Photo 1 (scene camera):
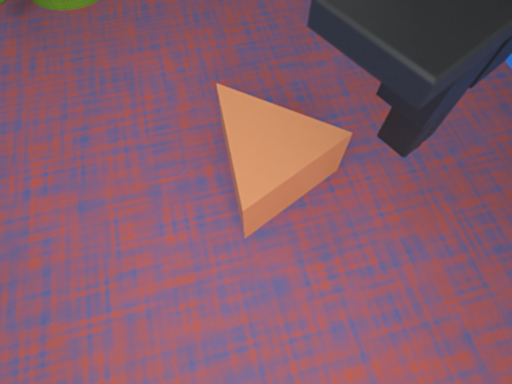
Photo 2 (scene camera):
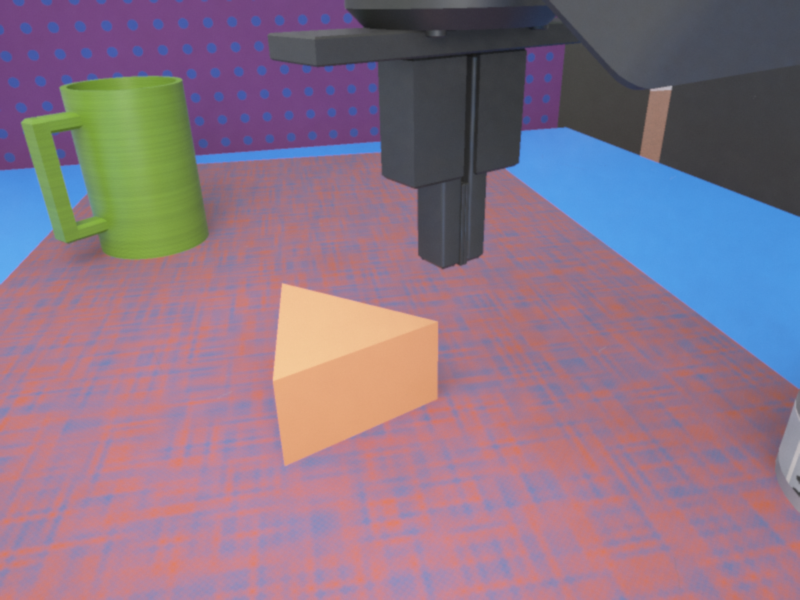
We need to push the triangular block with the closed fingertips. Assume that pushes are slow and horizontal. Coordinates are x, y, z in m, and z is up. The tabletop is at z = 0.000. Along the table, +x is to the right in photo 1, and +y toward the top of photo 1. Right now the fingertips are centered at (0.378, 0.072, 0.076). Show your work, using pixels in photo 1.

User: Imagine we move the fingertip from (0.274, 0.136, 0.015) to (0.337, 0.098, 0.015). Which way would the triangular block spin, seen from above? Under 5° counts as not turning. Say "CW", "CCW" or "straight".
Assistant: Center of mass: (268, 158)
Path: (167, 107) to (274, 163)
The line of the push goes through the center of mass.
The fingertip meets that side 43° from head-on, so it slides along it, and the force ends up left of the center of mass.
That turns it clockwise.
Answer: CW
